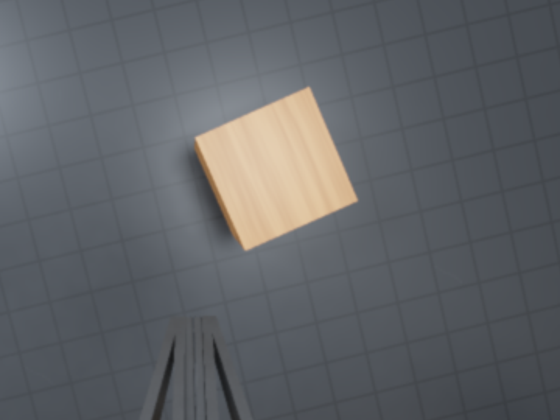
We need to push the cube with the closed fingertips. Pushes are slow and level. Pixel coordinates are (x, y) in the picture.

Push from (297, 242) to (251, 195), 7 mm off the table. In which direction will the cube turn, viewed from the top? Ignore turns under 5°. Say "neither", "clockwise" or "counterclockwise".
clockwise
